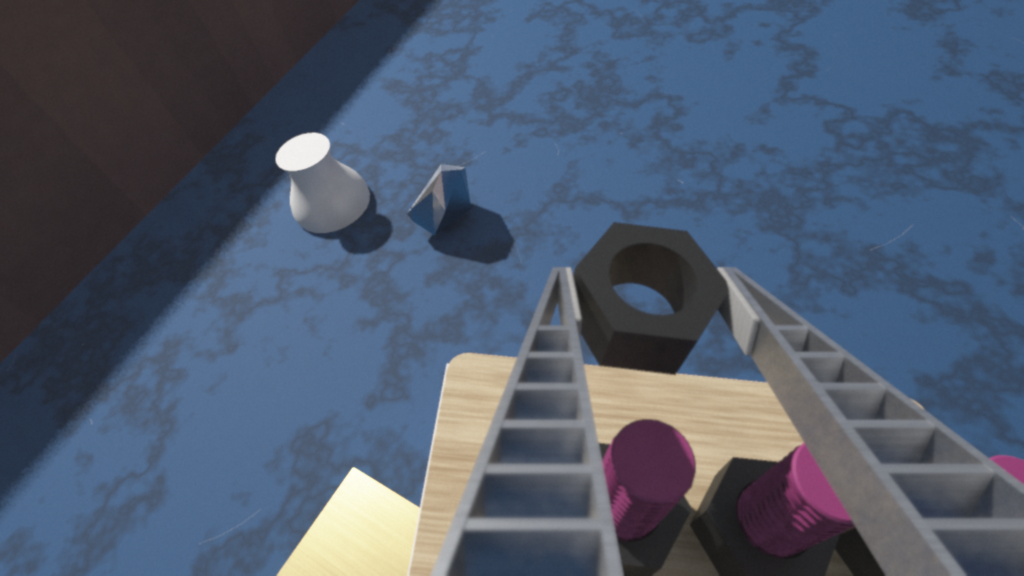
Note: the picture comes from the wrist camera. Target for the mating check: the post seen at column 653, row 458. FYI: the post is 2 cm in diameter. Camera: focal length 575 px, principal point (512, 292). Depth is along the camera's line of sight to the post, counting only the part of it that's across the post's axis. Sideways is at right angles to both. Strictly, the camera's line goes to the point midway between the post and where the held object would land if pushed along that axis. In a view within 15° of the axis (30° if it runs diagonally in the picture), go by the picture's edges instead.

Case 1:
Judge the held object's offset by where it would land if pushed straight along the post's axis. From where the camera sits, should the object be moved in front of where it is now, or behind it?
in front

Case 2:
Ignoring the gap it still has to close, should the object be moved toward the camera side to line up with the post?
Yes

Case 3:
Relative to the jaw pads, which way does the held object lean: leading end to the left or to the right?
Left

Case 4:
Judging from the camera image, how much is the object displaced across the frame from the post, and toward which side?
18.0 mm toward the left

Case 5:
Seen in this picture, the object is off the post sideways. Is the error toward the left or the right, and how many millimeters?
Toward the left, 18.0 mm

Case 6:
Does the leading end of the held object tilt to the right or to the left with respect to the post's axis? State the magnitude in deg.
2 degrees left

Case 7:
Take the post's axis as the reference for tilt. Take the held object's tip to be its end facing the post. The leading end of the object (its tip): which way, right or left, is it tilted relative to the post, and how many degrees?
Left, 2°
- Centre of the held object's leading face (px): (635, 316)
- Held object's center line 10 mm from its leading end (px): (645, 294)
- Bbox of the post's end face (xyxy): [613, 420, 694, 499]
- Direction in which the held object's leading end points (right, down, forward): [-0.07, 0.57, 0.82]
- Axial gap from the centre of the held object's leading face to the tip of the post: 2.1 mm
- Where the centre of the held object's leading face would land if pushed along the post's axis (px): (634, 320)
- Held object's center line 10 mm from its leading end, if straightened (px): (643, 294)
